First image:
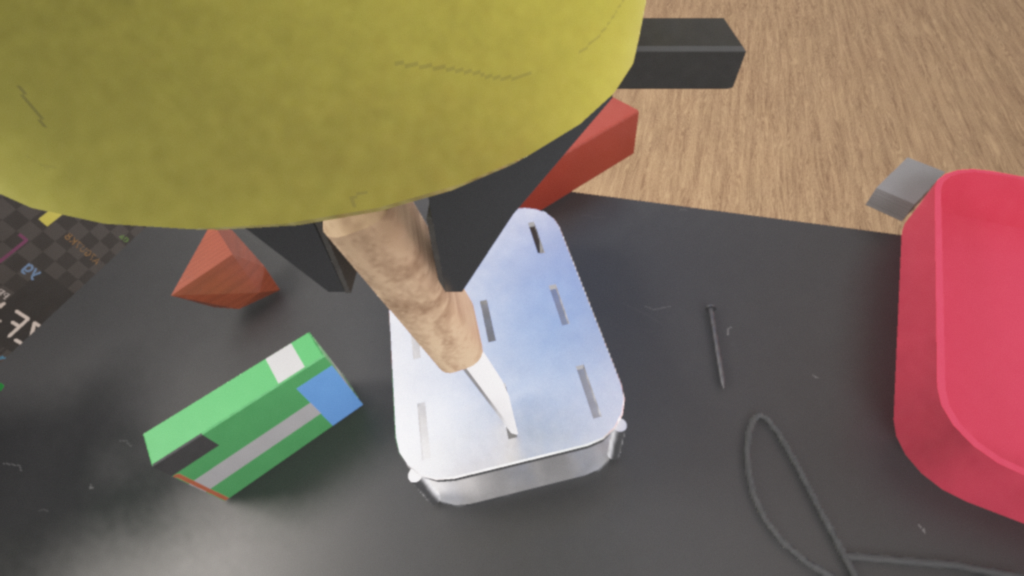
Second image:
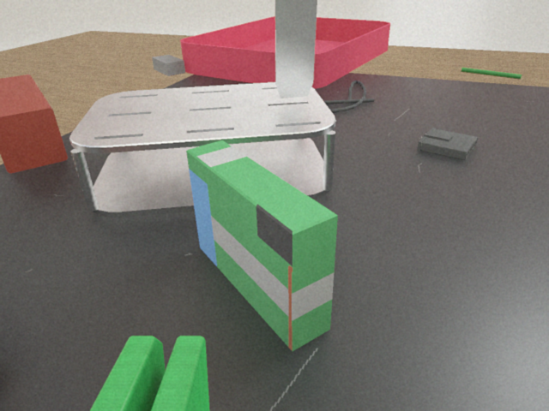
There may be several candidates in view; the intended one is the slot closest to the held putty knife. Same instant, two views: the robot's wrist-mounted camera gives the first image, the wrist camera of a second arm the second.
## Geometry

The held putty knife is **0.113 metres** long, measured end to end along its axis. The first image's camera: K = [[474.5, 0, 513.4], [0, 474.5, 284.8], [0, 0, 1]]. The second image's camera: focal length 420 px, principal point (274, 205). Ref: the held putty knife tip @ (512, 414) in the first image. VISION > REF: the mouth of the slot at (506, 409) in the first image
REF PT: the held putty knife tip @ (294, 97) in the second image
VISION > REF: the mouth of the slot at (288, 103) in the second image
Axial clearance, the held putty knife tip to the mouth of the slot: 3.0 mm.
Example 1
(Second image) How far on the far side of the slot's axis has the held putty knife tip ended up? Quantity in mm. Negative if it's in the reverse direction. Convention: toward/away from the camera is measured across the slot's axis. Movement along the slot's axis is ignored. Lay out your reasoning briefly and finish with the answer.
The second image: tip at (294, 97), slot at (288, 103)
The first image: tip at (512, 414), slot at (506, 409)
Let g be the gap along the axis, d the offset away from the second image's camera, and s the offset to the right in the second image
s ≈ 3.3 mm
In the second image it looks 3.5 mm out along the axis: 0.95 g + 0.31 d = 3.5
In the first image it looks 1.6 mm across the axis (right is positive): 0.98 d - 0.19 s = 1.6
Solving: g = 2.9 mm, d = 2.3 mm
So: 2.3

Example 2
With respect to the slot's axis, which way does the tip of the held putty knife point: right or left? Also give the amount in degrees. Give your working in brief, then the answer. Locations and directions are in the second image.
Tip at (294, 97)
30 mm back along its center line: (295, 41)
If it were straight, that would be at (294, 38)
The difference has a component of 1.0 px right
At about 2.0 px/mm, that's 1.0 / 2.0 = 0.5 mm
Its tail end leans asin(0.5 / 30) = 1° that way, so its tip points left
So: Left, 1°

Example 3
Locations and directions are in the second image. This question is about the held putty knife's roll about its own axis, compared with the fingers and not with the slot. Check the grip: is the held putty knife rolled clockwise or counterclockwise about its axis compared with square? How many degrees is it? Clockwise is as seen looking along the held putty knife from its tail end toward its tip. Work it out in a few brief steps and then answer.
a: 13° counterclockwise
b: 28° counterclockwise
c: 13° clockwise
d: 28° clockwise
Across its tip, its midline runs from (280, 98) to (307, 96)
Square in the fingers, that would run from (280, 96) to (308, 97)
So it's rolled about 13° counterclockwise
So: a

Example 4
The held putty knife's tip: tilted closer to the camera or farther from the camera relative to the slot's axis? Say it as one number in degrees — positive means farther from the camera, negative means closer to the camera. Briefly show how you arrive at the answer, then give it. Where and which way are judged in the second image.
If it were straight, the held putty knife would be seen about 73° from end-on
It's seen about 63° from end-on
Its tail end leans 73 - 63 = 10° closer to the camera, so its tip points farther from the camera
So: 10

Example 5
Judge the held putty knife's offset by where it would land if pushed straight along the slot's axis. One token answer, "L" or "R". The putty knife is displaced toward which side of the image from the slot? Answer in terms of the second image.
R

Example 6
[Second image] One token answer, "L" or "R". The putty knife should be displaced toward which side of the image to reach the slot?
L
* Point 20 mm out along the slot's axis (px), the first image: (500, 385)
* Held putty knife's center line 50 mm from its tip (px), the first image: (466, 348)
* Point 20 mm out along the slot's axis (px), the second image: (288, 66)
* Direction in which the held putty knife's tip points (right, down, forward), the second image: [0.01, 0.75, 0.66]
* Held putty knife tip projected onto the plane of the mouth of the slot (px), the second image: (294, 102)
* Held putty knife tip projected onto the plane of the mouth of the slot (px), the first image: (513, 417)
